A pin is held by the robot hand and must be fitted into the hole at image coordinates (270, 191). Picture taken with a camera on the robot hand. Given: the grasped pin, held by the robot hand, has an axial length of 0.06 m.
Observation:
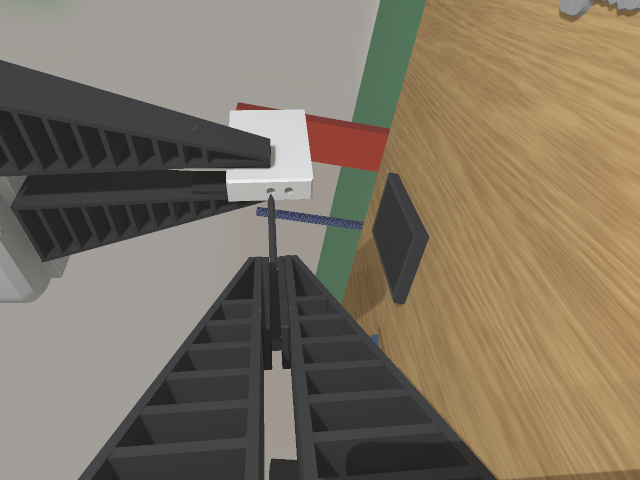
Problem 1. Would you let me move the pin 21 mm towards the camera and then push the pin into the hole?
Not yet. That move goes the wrong way. Move the pin 21 mm away from the camera. Then slide it straight in.
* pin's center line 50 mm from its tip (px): [275, 313]
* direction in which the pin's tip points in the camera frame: [-0.09, -0.73, 0.67]
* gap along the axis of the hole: 25 mm
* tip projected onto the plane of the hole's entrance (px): [269, 151]
